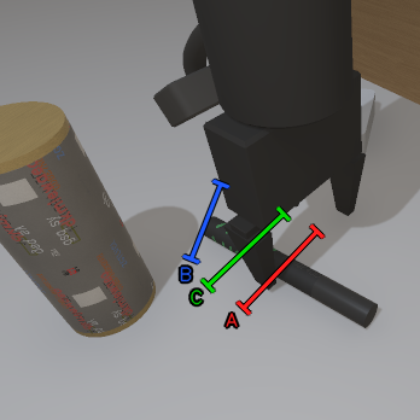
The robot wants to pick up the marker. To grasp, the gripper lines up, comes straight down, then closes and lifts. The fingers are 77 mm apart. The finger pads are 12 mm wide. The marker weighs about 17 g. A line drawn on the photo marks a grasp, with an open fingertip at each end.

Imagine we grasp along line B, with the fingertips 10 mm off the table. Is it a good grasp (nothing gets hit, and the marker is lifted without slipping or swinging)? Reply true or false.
false
